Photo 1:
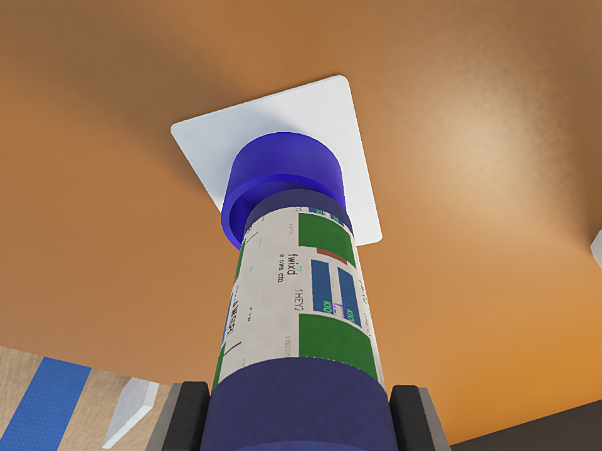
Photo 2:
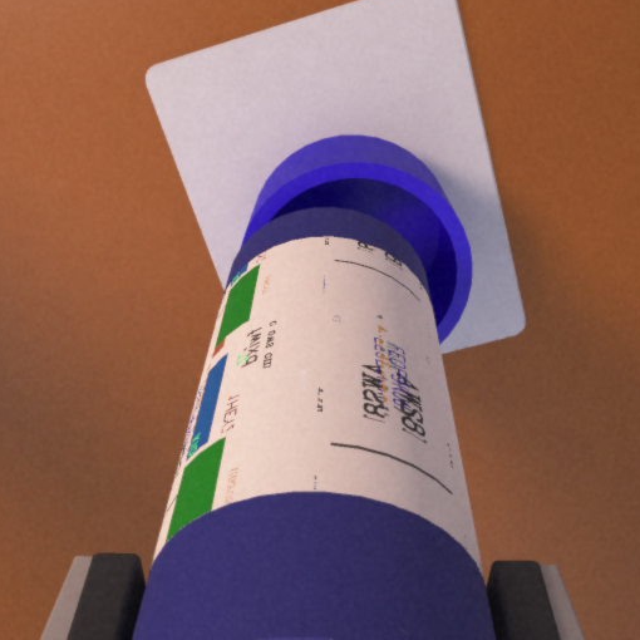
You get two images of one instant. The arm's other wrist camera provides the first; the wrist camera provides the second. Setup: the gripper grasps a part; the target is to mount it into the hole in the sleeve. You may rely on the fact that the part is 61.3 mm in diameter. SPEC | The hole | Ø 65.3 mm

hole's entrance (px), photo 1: [284, 224]
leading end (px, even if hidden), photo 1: [298, 233]
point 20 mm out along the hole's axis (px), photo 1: [282, 250]
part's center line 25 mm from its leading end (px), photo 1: [298, 262]
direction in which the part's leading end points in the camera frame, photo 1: [-0.01, -0.57, 0.82]
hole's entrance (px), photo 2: [354, 277]
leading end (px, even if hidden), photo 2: [327, 293]
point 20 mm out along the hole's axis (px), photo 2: [356, 303]
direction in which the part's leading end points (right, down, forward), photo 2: [0.03, -0.51, 0.86]
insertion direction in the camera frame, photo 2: [0.02, -0.36, 0.93]
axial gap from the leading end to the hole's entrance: 9.0 mm
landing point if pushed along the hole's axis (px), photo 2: [327, 281]
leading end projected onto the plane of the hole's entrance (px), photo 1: [298, 223]
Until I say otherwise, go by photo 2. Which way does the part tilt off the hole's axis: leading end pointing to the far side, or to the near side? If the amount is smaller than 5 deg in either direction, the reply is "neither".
near side
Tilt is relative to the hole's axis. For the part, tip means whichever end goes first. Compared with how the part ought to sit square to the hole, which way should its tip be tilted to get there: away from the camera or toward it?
Away from the camera
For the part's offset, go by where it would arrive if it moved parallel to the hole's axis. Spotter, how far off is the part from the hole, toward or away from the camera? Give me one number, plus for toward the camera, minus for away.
-1.2 mm
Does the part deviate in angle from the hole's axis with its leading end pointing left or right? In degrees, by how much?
right, 1 deg
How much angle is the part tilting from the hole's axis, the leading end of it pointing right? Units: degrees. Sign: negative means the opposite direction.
+1
